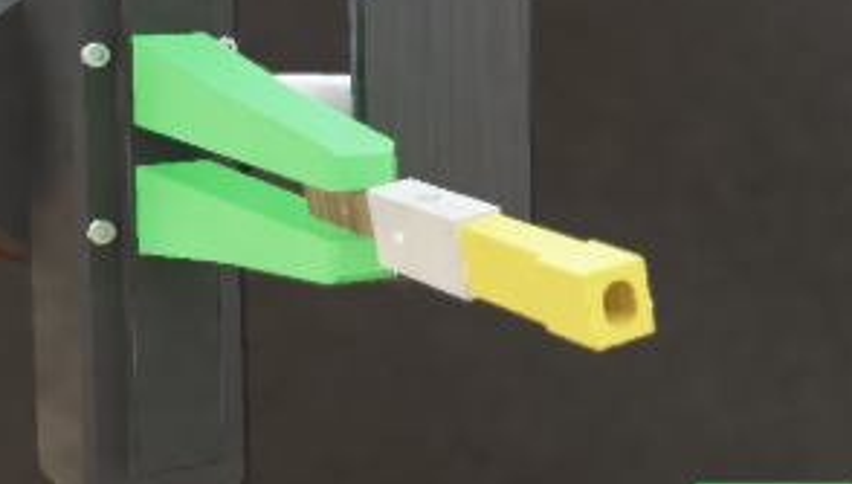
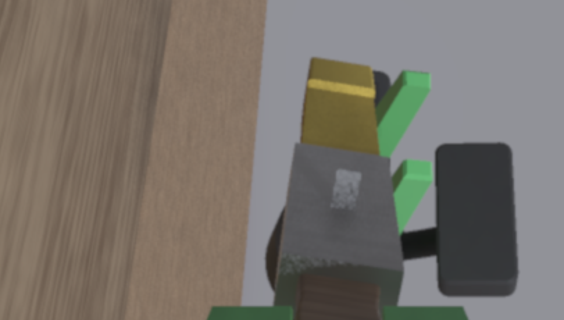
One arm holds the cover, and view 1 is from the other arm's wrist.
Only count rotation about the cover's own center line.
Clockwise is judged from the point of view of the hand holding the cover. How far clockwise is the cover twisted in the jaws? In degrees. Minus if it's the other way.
9
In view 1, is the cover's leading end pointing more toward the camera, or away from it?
Toward
